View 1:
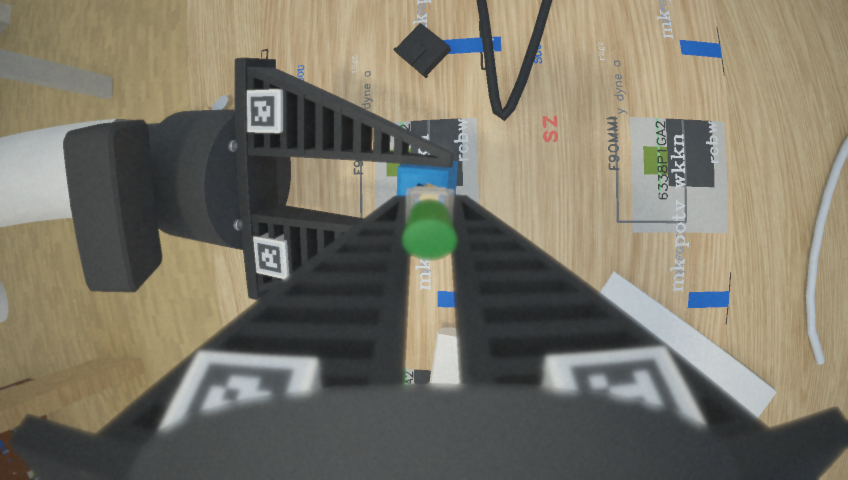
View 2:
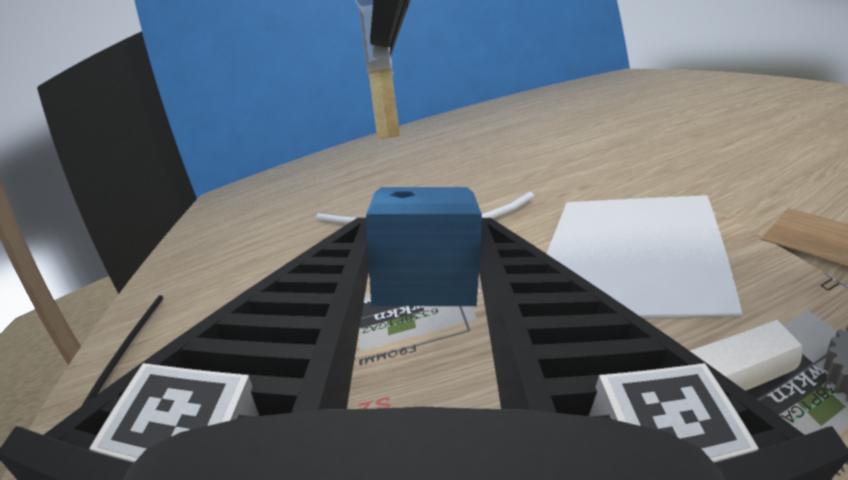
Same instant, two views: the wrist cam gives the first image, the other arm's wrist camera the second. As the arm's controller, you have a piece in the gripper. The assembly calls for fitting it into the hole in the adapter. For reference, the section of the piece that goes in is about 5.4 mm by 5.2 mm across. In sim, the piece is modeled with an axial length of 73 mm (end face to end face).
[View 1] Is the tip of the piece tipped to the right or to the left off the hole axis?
left
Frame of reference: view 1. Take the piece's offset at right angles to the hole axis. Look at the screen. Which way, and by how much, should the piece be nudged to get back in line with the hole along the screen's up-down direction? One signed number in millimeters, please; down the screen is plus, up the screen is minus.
+3 mm
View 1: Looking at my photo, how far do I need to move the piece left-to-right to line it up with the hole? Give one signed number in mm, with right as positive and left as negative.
-6 mm
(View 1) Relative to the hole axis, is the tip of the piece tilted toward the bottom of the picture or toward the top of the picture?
down
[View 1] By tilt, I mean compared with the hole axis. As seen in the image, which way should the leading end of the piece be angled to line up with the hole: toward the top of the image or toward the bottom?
top
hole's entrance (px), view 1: [420, 192]
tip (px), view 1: [429, 191]
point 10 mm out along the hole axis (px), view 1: [414, 198]
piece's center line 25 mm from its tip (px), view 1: [429, 201]
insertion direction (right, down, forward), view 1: [0.21, -0.32, 0.92]
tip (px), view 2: [389, 137]
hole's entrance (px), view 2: [402, 194]
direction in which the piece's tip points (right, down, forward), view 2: [0.13, 0.97, 0.18]
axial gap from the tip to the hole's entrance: 13 mm
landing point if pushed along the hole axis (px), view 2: [390, 188]
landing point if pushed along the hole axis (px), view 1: [437, 183]
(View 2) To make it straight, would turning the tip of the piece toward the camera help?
No
